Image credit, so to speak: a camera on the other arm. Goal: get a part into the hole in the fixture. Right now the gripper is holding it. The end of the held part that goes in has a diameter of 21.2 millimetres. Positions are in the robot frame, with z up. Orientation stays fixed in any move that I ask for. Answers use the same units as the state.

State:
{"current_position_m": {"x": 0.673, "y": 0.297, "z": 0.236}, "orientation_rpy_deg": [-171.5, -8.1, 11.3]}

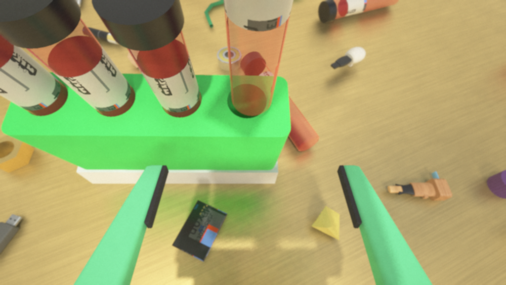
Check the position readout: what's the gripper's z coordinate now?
0.236 m
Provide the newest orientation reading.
[-171.5, -8.1, 11.3]
